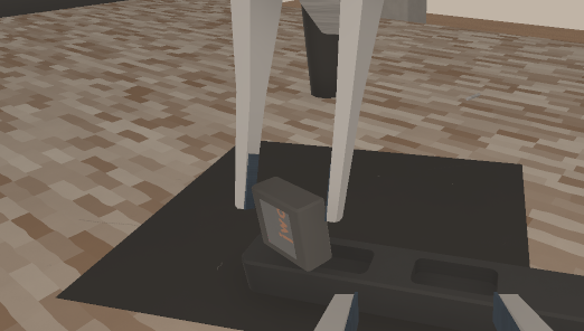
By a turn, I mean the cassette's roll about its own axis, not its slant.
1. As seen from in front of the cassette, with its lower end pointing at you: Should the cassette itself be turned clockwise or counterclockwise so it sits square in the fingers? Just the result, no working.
Clockwise
